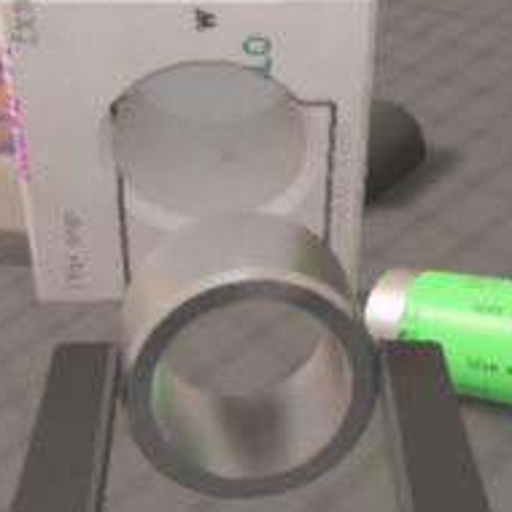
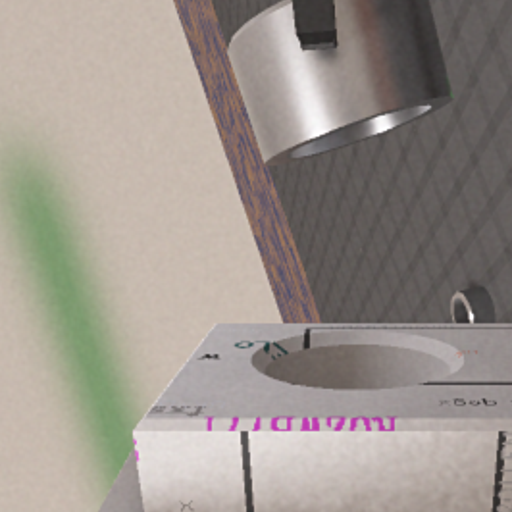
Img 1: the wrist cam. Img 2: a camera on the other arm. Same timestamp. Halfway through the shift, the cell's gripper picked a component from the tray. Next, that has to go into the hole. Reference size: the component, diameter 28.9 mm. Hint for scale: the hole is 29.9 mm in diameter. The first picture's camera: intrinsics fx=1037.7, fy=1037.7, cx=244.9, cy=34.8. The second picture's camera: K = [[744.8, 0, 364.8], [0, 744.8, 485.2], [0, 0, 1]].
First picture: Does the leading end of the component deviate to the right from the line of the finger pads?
no

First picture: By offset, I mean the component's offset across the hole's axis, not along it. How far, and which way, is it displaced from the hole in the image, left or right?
4.5 mm right

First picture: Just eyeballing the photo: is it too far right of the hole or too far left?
It's too far right.

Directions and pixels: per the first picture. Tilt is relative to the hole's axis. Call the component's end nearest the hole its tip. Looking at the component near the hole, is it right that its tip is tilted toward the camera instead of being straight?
No

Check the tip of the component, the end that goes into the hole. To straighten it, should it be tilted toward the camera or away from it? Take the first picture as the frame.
Toward the camera

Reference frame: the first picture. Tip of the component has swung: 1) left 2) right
1

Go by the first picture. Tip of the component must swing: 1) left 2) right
2

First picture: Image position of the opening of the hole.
(209, 153)

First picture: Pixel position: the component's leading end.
(239, 317)

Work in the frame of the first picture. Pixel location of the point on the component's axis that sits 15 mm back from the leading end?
(251, 387)

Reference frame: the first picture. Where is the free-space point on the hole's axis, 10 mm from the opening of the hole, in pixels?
(207, 197)

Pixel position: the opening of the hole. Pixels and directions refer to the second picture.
(357, 356)

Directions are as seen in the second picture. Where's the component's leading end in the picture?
(357, 132)

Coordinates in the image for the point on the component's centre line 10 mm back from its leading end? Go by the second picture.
(336, 59)

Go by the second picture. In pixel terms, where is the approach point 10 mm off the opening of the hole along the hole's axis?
(357, 293)

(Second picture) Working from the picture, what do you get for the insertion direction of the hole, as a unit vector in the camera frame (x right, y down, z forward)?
[0.00, 0.90, 0.43]

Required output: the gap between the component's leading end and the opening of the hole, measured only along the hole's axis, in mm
32.3 mm

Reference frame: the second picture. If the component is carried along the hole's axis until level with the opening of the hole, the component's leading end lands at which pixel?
(358, 348)

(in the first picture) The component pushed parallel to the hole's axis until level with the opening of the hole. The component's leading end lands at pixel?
(239, 154)

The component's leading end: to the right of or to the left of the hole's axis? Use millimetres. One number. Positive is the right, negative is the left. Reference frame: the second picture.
0.1
